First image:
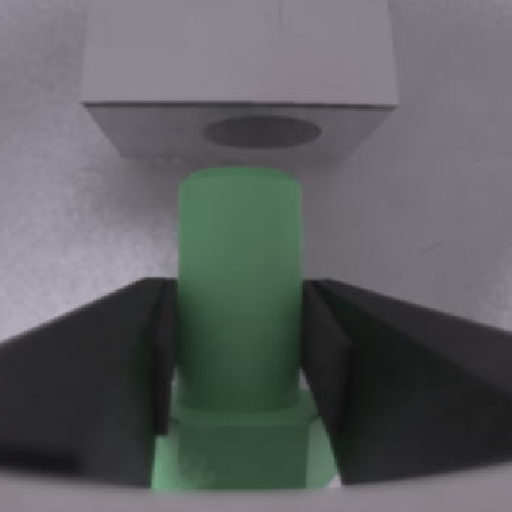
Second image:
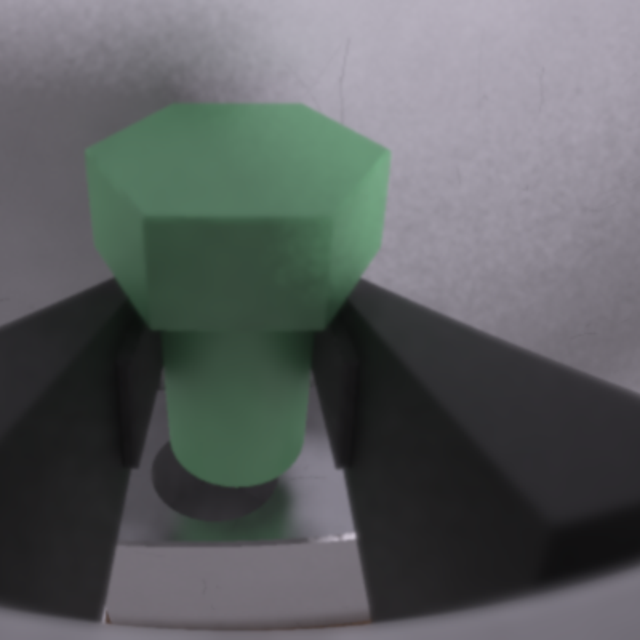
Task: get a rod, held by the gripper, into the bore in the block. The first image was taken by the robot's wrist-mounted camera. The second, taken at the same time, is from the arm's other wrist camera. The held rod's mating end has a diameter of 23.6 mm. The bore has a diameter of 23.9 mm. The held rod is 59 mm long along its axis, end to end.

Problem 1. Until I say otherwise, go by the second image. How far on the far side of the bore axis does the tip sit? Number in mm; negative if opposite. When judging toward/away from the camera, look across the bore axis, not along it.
0.3
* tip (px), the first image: (240, 177)
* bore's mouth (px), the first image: (261, 134)
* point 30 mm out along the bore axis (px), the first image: (261, 289)
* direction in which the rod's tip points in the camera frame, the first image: [0.02, -0.98, 0.19]
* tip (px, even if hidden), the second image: (237, 442)
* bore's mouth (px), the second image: (214, 471)
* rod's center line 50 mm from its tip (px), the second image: (237, 207)
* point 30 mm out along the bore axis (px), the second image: (211, 361)
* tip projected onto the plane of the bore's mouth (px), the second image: (237, 469)
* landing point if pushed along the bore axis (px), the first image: (240, 134)
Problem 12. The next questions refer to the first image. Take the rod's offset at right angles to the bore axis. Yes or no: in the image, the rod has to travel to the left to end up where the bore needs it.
No
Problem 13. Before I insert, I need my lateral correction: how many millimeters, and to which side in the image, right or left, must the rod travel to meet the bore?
4.2 mm, right
